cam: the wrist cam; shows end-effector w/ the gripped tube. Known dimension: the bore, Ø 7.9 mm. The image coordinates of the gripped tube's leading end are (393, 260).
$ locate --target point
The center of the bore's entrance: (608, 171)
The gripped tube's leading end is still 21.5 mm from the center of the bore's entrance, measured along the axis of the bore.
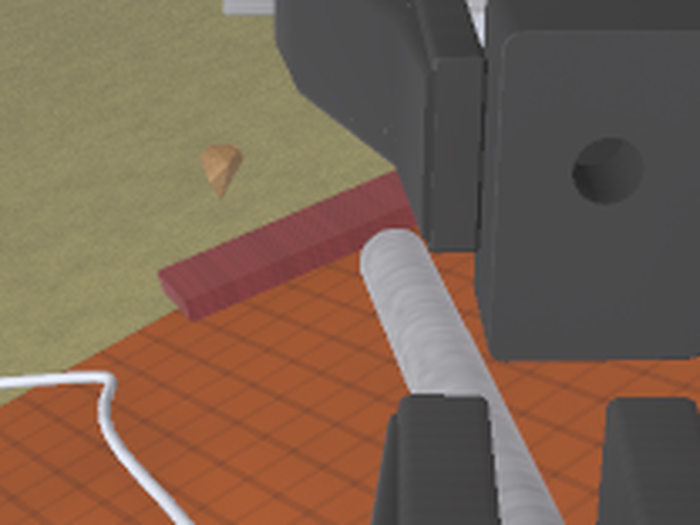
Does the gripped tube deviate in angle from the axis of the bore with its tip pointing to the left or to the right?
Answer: left
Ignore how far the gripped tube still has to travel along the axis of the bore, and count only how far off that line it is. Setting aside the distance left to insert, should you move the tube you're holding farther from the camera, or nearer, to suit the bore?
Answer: Farther
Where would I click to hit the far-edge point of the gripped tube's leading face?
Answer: (403, 289)
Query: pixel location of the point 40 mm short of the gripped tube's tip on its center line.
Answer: (493, 479)
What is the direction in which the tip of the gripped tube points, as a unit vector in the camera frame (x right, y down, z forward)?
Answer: [-0.18, -0.47, 0.86]
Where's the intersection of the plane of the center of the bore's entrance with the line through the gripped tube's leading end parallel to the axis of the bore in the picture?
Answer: (381, 175)
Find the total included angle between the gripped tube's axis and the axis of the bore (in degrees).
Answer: 7.5°
